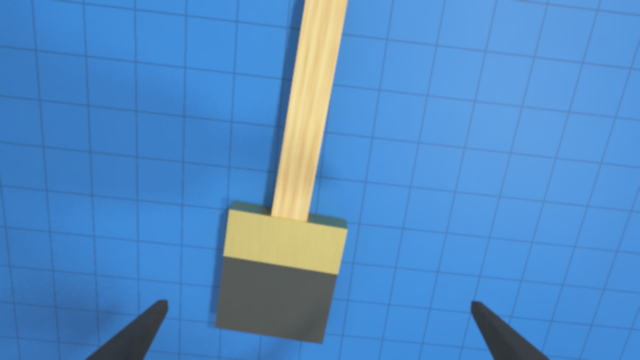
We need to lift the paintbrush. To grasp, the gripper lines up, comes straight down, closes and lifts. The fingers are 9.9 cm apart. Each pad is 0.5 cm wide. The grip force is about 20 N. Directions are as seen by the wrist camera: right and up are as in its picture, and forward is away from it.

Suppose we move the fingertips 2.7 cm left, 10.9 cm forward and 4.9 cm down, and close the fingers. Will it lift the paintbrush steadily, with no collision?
No.
